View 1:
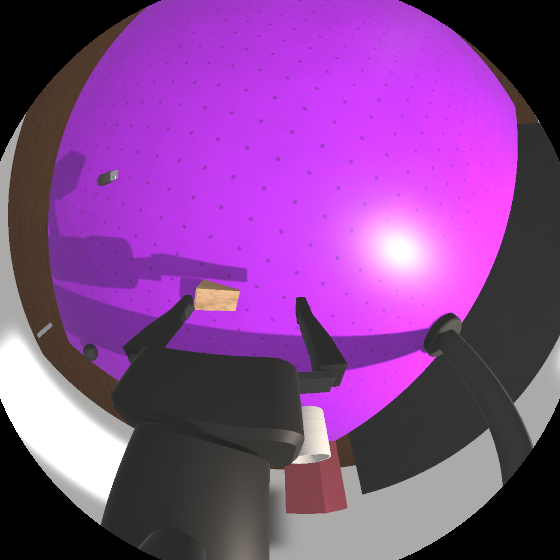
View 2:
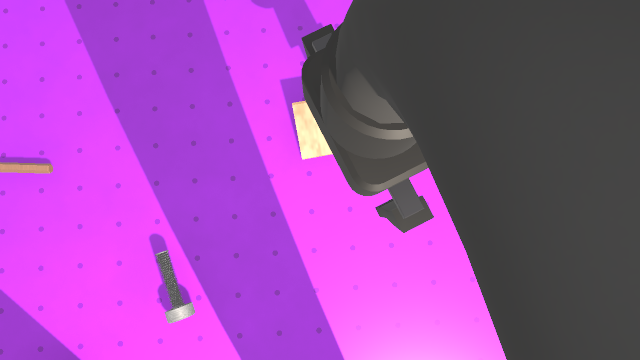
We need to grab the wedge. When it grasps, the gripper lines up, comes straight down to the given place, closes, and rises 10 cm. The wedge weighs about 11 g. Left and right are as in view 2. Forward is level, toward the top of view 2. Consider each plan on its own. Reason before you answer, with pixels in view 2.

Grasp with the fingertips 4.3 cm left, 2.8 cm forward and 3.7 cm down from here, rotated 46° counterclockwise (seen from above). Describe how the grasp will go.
Open fingertips: [250, 109] and [352, 140]
Their height above the table: 1.5 cm
Way in: clear.
The fingers overlap it by 0.7 cm from their tips.
They meet a corner or a slope.
That's too steep for friction to hold.
Answer: It slips out of the fingers as they lift.

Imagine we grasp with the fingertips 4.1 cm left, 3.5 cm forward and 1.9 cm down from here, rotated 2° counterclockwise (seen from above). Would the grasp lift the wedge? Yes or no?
Open fingertips: [276, 64] and [330, 160]
Their height above the table: 3.3 cm
Way in: clear.
Between the pads: nothing. They close 0.8 cm short of it.
Answer: No
